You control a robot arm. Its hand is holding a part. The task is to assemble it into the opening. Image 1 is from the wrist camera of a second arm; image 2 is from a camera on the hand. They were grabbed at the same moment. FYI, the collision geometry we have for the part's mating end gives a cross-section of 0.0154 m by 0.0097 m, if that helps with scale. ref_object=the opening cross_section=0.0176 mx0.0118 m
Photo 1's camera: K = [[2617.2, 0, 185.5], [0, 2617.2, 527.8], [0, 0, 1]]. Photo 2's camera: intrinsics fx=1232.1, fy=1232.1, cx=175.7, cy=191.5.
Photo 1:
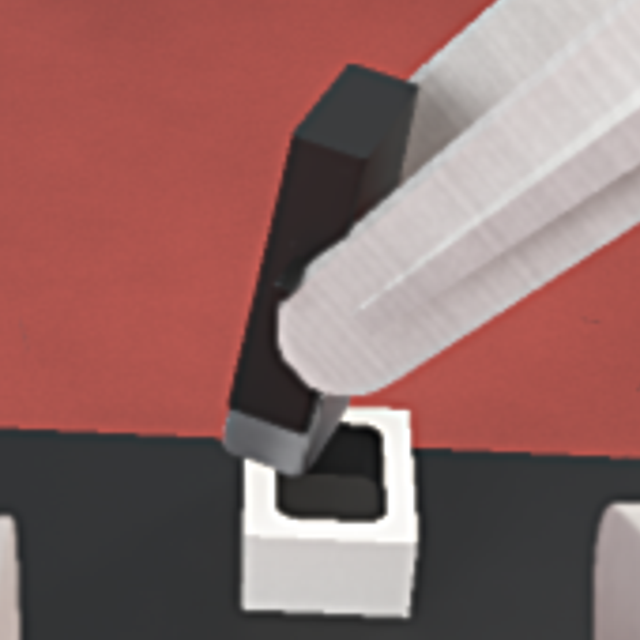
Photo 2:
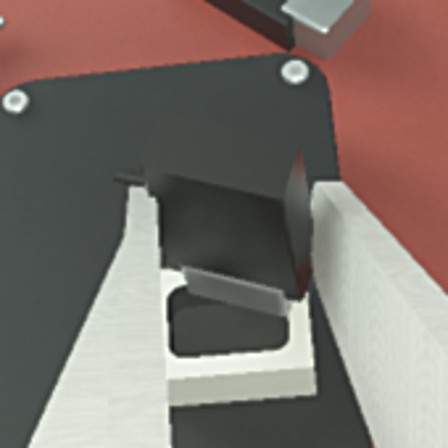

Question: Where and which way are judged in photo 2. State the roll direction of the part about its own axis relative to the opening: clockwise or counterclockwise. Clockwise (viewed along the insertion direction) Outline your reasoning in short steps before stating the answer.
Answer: Across its tip, its midline runs from (197, 263) to (295, 288)
Matched to the opening, that would run from (195, 280) to (297, 271)
So it's rolled about 20° clockwise
=> Clockwise
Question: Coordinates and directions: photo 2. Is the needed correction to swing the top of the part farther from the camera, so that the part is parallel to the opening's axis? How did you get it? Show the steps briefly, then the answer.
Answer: If it were straight, the part would be seen about 28° from end-on
It's seen about 22° from end-on
Its top leans 28 - 22 = 6° closer to the camera, so its tip points farther from the camera
=> Yes
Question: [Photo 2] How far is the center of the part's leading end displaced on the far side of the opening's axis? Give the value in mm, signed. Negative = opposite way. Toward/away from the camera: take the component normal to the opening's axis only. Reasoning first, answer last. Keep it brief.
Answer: Photo 2: tip at (246, 276), opening at (227, 317)
Photo 1: tip at (285, 429), opening at (330, 470)
Let g be the gap along the axis, d the offset away from photo 2's camera, and s the offset to the right in photo 2
s ≈ 3.9 mm
In photo 2 it looks 5.2 mm out along the axis: 0.45 g + 0.89 d - 0.02 s = 5.2
In photo 1 it looks 3.9 mm out along the axis: 0.8 g - 0.12 d + 0.59 s = 3.9
Solving: g = 2.7 mm, d = 4.6 mm
=> 4.6
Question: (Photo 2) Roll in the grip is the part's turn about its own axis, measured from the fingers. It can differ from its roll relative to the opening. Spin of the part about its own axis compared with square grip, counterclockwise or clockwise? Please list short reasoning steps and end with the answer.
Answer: Across its tip, its midline runs from (197, 263) to (295, 288)
Square in the fingers, that would run from (195, 279) to (297, 272)
So it's rolled about 19° clockwise
=> Clockwise
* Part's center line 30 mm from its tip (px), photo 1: (339, 189)
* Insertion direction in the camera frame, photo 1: [-0.04, 0.78, 0.62]
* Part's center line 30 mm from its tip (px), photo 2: (226, 187)
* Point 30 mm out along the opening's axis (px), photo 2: (202, 210)
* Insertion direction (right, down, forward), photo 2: [0.14, 0.52, 0.84]
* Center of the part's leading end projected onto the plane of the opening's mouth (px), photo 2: (247, 284)
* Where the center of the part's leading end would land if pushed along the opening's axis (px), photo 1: (283, 449)
